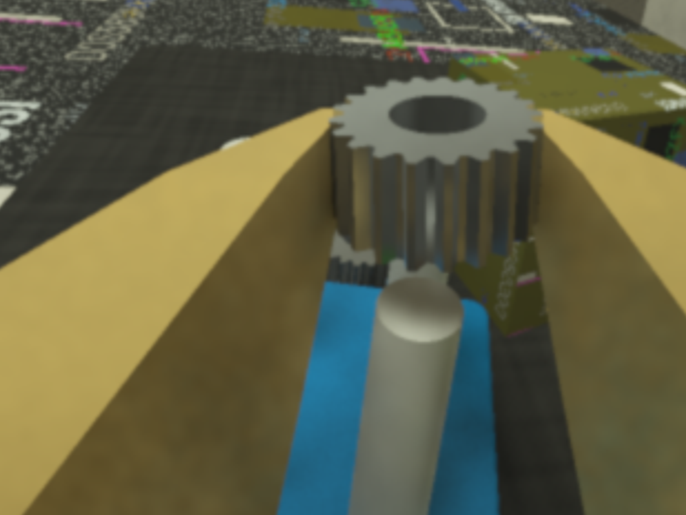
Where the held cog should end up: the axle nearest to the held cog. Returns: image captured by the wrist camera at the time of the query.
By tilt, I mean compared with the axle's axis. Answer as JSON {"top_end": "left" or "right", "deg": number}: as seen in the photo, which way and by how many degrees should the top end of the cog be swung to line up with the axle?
{"top_end": "right", "deg": 7.4}
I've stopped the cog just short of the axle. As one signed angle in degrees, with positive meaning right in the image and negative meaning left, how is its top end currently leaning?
-7.4°
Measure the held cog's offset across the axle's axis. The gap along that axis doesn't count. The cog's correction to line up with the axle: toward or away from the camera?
Toward
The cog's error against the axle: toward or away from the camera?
Away
